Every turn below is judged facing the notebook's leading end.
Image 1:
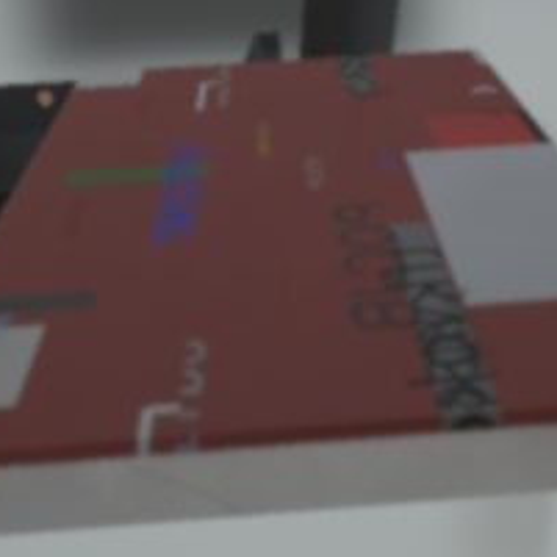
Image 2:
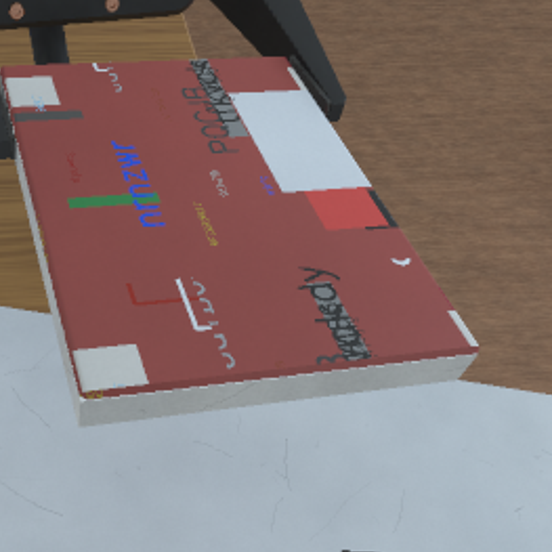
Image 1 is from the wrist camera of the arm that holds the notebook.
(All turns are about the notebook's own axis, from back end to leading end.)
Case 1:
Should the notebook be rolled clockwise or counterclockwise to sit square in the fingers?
Counterclockwise
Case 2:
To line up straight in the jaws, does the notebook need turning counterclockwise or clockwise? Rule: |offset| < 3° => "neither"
neither
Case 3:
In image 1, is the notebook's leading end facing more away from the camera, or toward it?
Away
